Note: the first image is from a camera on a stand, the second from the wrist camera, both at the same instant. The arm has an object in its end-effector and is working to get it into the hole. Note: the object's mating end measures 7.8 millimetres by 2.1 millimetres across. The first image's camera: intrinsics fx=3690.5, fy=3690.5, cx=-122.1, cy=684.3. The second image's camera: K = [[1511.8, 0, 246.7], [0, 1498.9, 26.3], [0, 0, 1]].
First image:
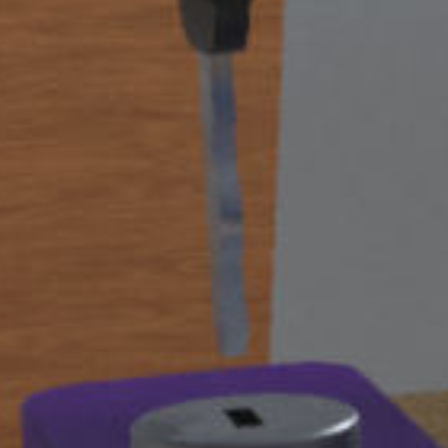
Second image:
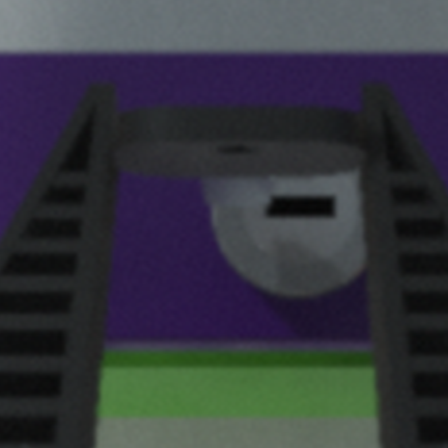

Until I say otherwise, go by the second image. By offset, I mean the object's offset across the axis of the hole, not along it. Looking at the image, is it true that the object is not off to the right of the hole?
Yes

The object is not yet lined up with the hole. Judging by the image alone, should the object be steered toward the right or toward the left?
Toward the right

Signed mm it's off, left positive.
7.0 mm
